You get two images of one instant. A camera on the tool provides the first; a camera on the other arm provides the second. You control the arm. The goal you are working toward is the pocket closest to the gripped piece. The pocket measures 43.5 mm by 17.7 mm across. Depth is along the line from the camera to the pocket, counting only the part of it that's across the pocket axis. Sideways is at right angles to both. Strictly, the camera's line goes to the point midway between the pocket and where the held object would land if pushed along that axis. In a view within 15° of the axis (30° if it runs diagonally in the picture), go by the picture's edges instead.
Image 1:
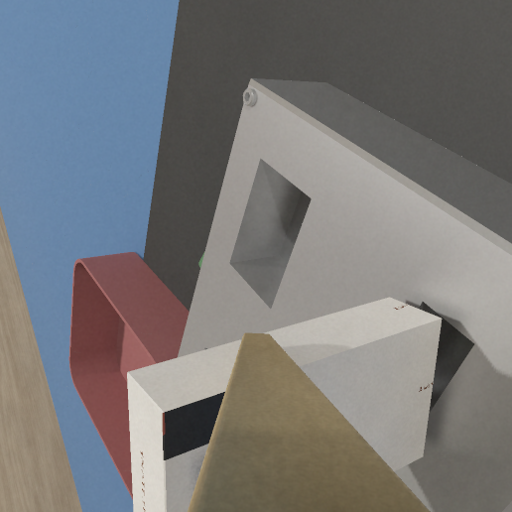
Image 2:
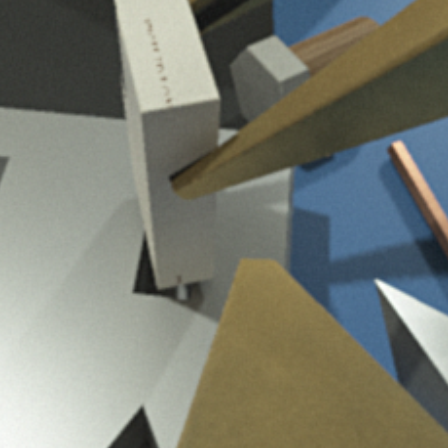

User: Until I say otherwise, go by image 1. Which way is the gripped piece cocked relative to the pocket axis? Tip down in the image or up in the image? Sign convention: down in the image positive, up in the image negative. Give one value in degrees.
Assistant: -1

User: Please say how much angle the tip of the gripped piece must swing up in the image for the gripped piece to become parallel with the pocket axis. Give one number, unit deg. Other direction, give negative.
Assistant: -1

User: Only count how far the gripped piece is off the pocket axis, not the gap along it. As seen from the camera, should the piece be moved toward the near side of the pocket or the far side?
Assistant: far

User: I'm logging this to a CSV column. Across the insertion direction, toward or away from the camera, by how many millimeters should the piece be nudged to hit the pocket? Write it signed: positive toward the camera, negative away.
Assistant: -1.5

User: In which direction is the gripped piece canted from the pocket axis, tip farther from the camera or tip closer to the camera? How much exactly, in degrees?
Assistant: 2 degrees closer

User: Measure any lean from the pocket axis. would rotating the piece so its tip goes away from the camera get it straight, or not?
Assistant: yes

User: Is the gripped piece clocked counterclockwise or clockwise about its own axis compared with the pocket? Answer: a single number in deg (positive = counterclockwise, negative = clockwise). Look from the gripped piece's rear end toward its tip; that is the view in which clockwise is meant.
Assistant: 20

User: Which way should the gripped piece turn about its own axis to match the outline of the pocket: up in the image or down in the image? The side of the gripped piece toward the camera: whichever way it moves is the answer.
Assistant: Down
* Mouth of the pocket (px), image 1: [413, 377]
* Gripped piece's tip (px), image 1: [406, 376]
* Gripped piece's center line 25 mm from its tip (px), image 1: [343, 401]
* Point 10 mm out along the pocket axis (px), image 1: [391, 385]
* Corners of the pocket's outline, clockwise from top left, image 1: [422, 301], [474, 344], [405, 448], [365, 403]
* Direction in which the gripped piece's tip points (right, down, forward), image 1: [0.86, -0.15, 0.49]
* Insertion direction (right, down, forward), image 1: [0.85, -0.11, 0.52]
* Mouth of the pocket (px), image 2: [171, 236]
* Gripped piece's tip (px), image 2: [171, 224]
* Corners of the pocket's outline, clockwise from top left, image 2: [154, 179], [206, 185], [190, 300], [132, 293]
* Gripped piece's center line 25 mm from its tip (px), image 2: [168, 179]
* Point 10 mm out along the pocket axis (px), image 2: [170, 218]
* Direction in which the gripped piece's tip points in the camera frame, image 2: [0.02, 0.60, 0.80]
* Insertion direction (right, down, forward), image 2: [0.01, 0.63, 0.78]
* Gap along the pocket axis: 4.1 mm
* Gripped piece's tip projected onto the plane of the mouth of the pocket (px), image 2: [171, 231]
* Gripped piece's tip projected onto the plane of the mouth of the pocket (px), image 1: [416, 372]

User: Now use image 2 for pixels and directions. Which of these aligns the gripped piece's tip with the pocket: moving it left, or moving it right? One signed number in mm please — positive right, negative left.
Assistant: -0.2
